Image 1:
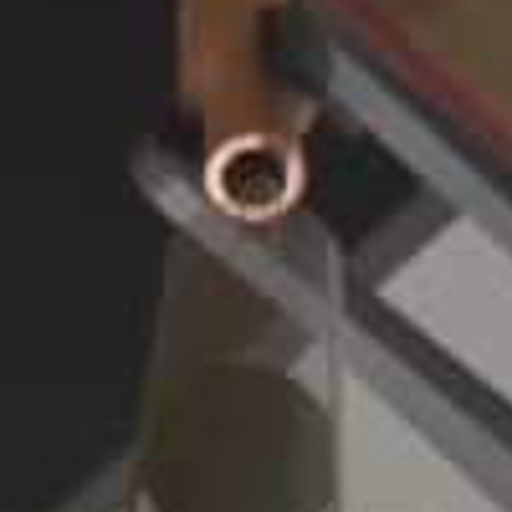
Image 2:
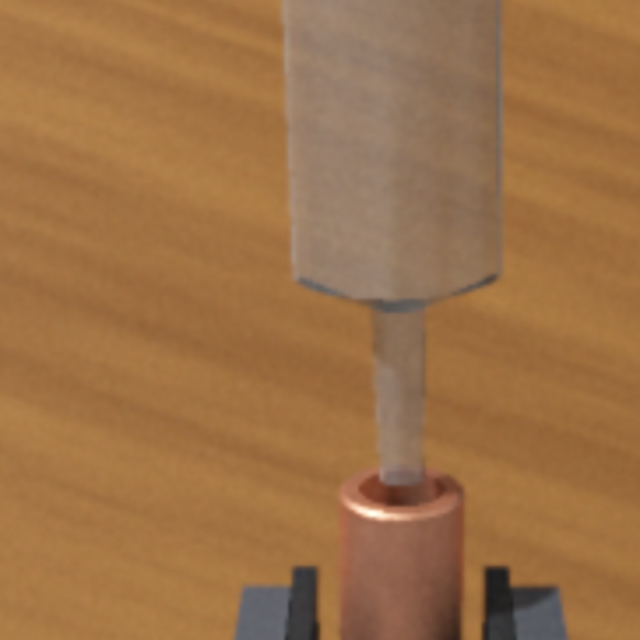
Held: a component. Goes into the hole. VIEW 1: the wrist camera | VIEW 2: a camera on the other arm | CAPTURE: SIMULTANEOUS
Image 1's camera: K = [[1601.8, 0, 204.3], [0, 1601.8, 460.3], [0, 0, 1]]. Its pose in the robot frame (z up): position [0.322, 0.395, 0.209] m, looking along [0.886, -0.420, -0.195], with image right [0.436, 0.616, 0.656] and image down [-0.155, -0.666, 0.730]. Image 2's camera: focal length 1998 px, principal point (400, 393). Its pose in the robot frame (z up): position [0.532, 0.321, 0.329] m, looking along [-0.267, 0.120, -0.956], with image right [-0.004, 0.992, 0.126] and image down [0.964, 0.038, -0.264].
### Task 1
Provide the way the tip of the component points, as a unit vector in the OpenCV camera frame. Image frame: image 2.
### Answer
[0.02, 0.95, 0.31]
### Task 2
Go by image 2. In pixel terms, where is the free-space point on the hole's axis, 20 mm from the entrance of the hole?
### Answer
(402, 279)
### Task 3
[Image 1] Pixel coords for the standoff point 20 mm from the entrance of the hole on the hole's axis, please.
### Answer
(258, 268)
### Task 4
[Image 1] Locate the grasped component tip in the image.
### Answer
(260, 190)
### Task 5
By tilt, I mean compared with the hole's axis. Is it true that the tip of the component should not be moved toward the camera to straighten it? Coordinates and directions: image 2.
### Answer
Yes
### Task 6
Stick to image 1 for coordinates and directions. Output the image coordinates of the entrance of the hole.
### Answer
(253, 178)
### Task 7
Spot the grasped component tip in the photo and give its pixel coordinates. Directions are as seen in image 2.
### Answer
(402, 477)
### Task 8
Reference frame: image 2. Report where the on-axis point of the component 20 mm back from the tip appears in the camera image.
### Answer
(397, 262)
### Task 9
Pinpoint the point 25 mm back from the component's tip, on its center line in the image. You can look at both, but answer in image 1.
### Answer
(251, 301)
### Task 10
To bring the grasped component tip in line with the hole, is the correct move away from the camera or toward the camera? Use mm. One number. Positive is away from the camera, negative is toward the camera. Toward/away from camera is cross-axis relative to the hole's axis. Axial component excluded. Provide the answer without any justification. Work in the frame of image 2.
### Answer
1.0
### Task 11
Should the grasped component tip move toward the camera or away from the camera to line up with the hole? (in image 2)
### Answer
Away
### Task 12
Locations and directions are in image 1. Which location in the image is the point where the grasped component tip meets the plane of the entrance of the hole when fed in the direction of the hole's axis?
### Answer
(260, 183)
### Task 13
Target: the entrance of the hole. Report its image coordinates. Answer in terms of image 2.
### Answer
(402, 488)
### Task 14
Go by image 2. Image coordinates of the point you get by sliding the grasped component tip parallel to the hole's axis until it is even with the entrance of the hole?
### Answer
(401, 493)
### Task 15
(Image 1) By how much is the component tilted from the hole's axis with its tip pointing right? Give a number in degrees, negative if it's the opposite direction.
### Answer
4
